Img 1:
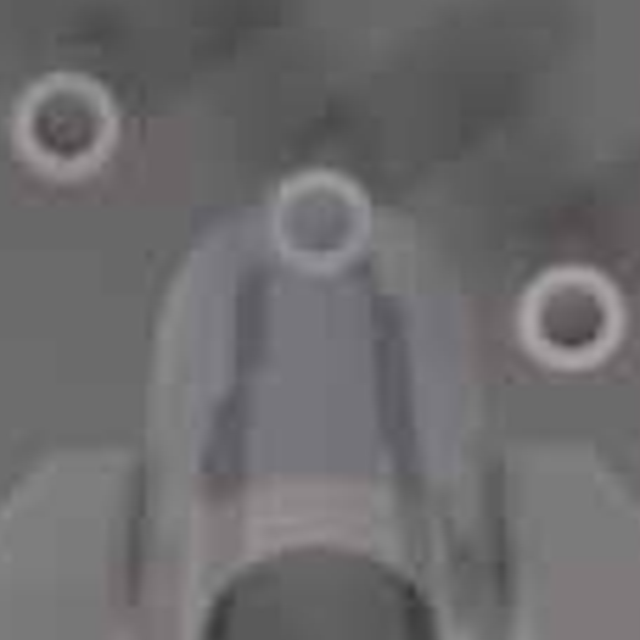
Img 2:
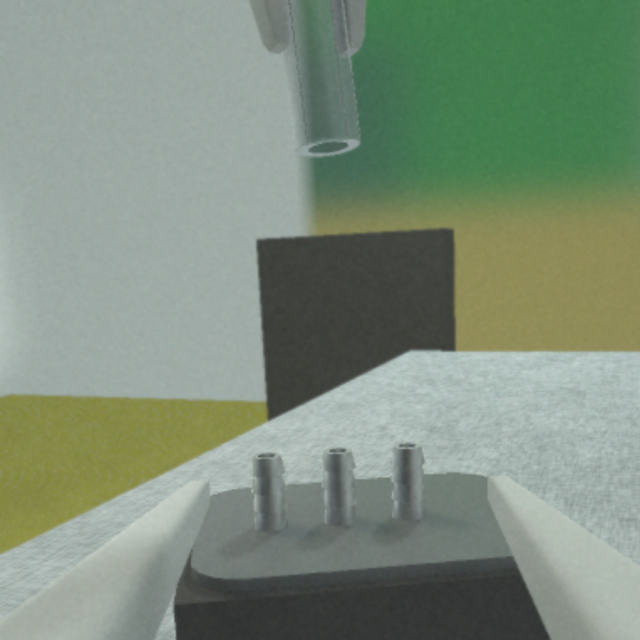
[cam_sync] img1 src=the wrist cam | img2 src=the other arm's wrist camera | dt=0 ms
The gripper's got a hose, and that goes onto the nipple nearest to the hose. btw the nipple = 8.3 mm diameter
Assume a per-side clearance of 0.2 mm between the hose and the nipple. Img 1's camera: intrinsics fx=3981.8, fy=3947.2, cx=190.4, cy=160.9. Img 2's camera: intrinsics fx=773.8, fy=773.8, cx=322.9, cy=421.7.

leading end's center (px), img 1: (315, 341)
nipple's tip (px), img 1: (319, 221)
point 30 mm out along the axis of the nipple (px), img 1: (313, 290)
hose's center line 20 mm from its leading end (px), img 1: (318, 490)
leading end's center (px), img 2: (328, 147)
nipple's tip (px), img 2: (337, 450)
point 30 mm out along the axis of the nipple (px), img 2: (331, 322)
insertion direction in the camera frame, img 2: [0.05, 0.98, 0.21]
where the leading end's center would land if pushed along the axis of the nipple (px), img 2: (341, 453)
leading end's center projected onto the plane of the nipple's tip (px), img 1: (328, 170)
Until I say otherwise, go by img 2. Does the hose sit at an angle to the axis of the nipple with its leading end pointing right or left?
right
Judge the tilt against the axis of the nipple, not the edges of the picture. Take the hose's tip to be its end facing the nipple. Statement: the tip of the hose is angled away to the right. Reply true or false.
true
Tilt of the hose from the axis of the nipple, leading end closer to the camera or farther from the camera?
closer
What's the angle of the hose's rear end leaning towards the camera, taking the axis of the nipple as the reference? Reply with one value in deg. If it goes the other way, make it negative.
-7.0
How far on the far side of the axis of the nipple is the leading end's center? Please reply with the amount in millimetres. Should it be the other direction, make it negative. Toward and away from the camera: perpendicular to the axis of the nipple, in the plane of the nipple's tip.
-3
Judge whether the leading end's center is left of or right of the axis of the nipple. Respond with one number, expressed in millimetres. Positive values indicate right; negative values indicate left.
+1
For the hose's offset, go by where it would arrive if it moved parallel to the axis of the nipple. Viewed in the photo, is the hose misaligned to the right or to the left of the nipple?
Right
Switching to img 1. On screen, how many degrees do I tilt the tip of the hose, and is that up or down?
8.4°, down
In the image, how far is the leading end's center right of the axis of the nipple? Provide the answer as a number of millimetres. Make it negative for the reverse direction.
+1
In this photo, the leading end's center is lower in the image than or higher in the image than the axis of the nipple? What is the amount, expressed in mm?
3 mm higher
